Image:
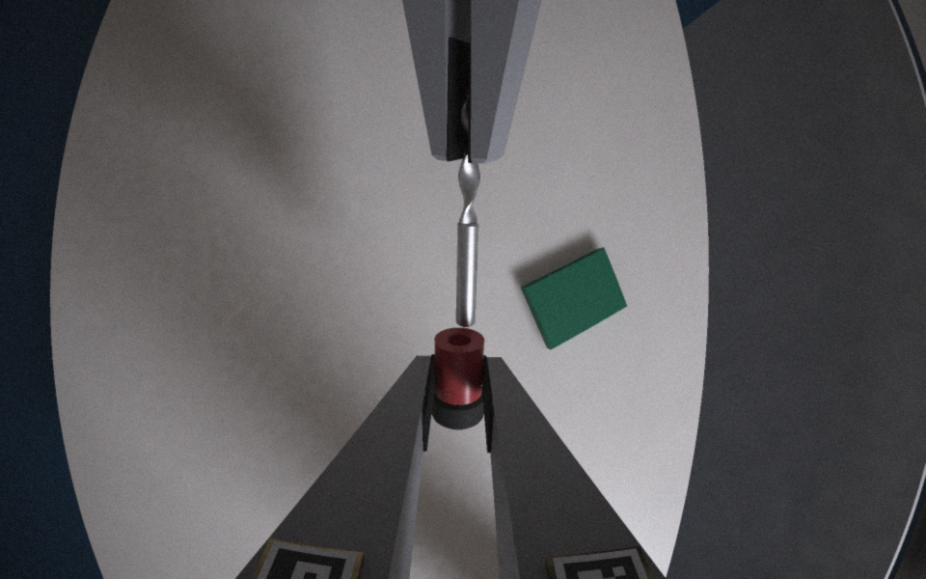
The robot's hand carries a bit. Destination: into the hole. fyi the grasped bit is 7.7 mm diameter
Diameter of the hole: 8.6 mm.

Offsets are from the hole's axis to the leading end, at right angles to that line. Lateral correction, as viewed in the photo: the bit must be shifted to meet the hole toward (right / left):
Left
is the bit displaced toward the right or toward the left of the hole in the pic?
toward the right
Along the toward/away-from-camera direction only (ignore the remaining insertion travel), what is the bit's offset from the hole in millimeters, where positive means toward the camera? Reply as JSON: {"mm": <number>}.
{"mm": -10.7}
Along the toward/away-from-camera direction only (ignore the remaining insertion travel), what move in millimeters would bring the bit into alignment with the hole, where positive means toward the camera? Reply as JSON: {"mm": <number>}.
{"mm": 10.7}
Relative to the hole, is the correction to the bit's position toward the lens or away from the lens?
Toward the lens
